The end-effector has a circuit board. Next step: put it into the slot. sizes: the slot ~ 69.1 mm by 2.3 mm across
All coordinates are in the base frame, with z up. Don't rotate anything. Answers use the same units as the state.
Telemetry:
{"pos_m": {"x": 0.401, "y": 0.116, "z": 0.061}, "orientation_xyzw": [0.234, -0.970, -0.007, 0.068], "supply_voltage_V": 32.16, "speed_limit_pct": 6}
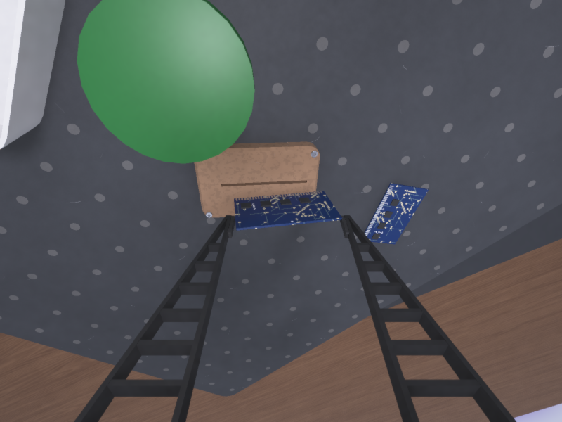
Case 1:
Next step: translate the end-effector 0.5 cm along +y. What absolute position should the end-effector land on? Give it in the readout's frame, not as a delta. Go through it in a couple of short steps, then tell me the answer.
Now at {"x": 0.401, "y": 0.116, "z": 0.061}
Move by {"x": 0.000, "y": 0.005, "z": 0.000}
x: 0.401 + 0.000 = 0.401
y: 0.116 + 0.005 = 0.121
z: 0.061 + 0.000 = 0.061
Answer: {"x": 0.401, "y": 0.121, "z": 0.061}

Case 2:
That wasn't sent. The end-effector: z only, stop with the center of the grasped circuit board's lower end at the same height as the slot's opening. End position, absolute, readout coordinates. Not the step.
{"x": 0.401, "y": 0.116, "z": 0.041}

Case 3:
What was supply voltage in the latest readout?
32.16 V
